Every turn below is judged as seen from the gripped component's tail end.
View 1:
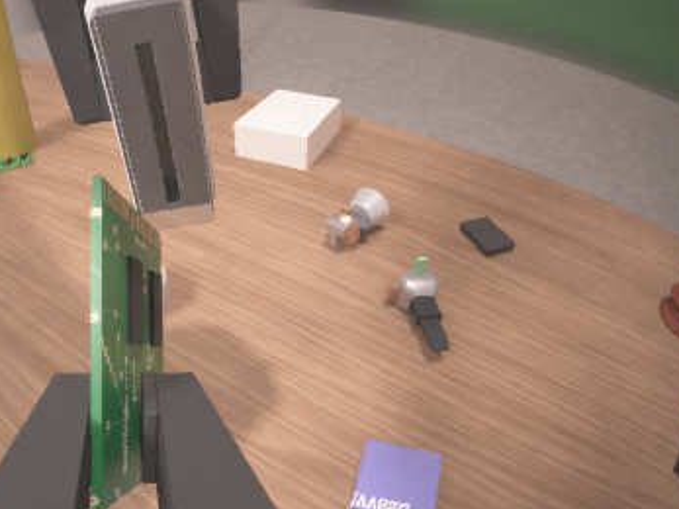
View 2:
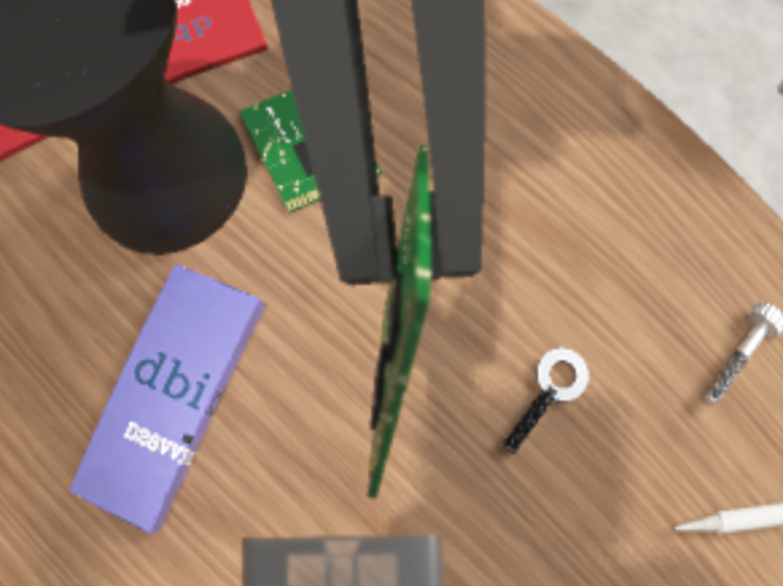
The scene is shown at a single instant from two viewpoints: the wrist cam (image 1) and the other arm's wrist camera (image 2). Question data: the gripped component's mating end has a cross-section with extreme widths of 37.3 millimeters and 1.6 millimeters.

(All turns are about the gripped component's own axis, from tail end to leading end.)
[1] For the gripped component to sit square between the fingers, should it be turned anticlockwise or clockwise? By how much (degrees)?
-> 18° clockwise
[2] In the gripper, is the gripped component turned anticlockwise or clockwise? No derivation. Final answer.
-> anticlockwise
